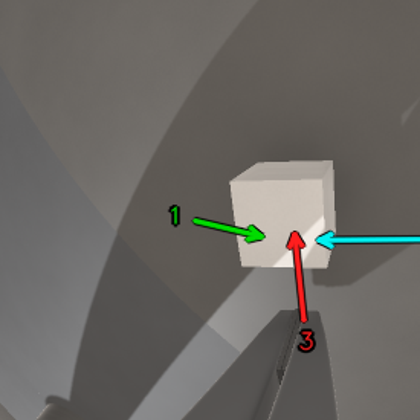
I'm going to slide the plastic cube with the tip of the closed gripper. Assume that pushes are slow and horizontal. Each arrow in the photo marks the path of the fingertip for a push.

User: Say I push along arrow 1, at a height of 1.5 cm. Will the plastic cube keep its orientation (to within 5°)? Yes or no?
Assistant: No

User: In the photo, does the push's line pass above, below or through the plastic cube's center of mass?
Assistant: Below it

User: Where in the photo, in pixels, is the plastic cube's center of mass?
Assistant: [288, 210]

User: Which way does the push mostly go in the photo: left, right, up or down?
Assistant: right

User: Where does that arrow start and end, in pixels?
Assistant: From [195, 220] to [261, 236]
